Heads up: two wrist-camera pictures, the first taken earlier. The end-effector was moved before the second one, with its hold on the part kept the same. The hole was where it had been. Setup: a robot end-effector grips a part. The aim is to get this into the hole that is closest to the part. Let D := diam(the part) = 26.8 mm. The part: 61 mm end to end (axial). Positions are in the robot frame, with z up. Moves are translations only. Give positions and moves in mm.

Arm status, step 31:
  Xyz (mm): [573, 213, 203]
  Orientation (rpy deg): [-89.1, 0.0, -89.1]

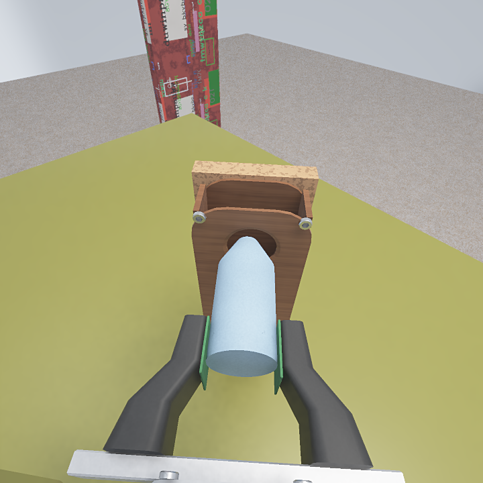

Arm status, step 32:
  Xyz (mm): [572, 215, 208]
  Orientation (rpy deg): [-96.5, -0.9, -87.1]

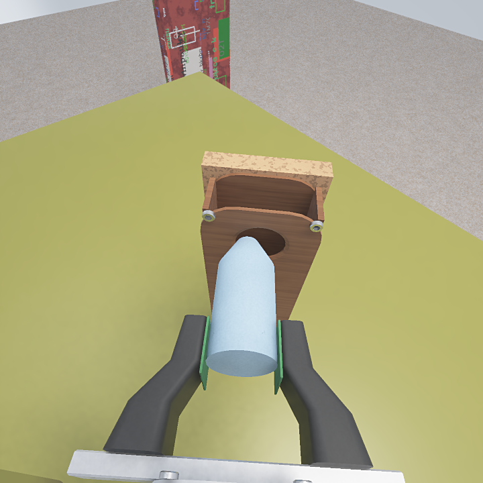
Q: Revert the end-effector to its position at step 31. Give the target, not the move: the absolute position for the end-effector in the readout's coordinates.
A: [573, 213, 203]
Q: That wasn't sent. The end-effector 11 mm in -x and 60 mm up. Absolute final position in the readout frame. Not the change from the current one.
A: [561, 215, 268]
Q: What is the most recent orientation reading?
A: [-96.5, -0.9, -87.1]
